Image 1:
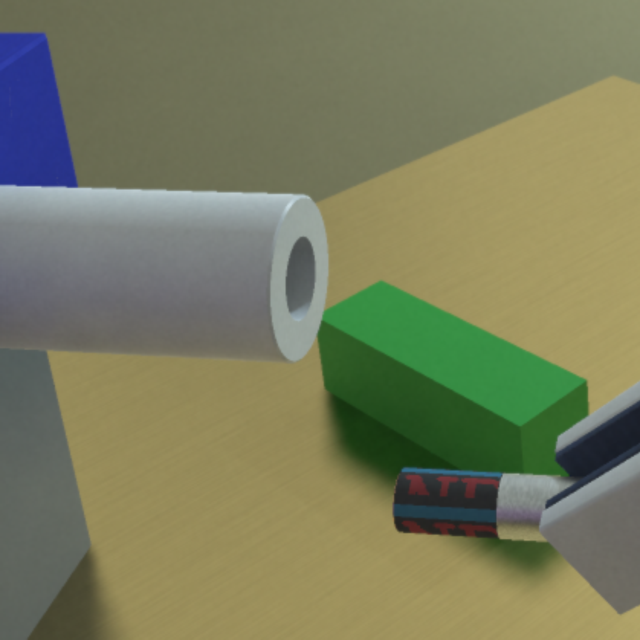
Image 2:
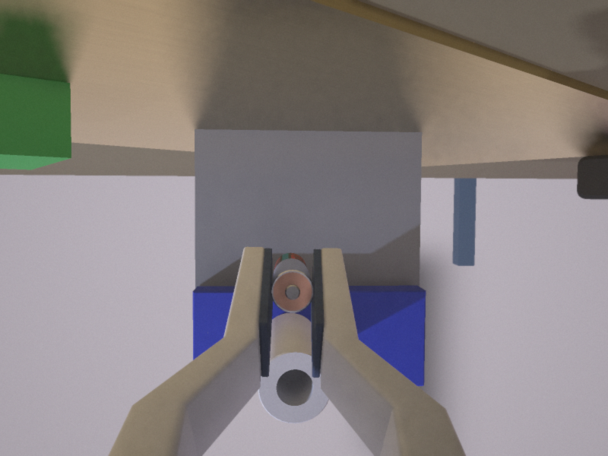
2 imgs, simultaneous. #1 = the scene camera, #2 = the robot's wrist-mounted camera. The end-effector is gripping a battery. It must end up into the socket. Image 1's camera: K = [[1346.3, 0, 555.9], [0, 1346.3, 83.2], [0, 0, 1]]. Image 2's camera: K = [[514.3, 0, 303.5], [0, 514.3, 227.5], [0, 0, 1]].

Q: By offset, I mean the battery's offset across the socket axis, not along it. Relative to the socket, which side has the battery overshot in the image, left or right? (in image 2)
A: Left
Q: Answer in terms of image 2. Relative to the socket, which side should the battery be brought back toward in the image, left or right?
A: Right
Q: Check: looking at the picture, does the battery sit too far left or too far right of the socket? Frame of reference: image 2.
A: Too far left
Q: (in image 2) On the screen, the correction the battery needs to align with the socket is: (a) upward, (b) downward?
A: (b) downward
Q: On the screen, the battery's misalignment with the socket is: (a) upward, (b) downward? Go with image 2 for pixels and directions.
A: (a) upward
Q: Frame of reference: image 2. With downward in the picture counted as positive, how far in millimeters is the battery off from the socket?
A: -43.8 mm
